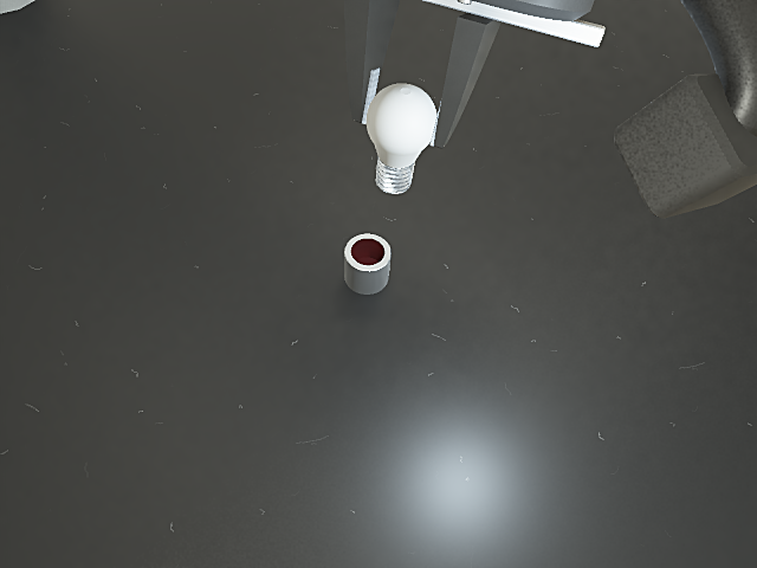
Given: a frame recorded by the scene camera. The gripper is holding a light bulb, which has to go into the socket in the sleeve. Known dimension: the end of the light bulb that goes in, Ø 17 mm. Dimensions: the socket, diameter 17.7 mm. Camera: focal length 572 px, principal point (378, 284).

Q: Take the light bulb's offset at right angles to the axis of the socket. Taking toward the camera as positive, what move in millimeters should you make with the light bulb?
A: 9.6 mm
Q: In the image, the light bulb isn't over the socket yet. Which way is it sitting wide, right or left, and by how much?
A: Right, 9.8 mm
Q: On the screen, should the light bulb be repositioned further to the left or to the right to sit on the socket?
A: It should be repositioned further to the left.
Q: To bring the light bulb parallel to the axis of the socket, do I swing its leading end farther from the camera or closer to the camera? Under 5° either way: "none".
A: none
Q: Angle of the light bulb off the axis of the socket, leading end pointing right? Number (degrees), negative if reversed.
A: -1
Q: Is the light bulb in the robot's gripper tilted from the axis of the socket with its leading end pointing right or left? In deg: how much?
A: Left, 1°
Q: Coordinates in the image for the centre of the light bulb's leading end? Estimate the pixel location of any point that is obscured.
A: (393, 181)
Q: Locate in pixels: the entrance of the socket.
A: (367, 251)
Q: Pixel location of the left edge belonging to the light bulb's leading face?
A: (376, 180)
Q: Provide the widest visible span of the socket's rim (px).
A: 34 px
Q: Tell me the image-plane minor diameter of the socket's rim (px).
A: 27 px
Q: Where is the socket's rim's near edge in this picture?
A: (366, 265)
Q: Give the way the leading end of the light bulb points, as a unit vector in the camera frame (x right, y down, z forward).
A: [-0.08, 0.57, 0.82]
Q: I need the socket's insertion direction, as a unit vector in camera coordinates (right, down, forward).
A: [-0.05, 0.56, 0.83]
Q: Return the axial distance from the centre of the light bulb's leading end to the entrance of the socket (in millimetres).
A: 42.6 mm
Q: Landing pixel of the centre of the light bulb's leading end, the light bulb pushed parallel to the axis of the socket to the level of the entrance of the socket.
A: (387, 238)
